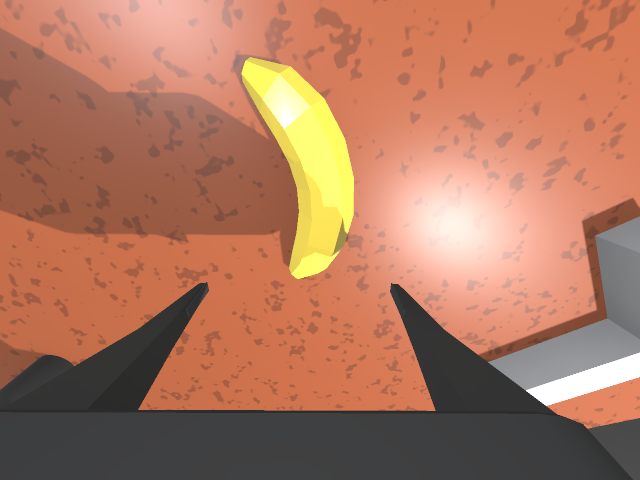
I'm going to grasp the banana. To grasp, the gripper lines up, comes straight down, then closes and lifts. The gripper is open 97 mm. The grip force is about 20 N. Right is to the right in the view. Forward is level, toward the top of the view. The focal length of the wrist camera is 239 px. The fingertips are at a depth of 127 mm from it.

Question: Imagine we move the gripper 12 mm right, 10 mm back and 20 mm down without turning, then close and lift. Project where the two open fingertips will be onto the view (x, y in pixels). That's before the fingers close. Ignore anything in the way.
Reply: (244, 280) and (399, 281)

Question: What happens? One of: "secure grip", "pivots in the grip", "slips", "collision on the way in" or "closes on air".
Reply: closes on air

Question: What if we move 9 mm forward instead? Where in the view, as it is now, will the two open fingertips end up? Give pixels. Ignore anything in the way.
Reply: (205, 272) and (392, 273)

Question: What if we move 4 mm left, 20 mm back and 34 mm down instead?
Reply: (228, 280) and (367, 281)

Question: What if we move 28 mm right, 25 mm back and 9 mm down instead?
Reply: (268, 311) and (427, 312)
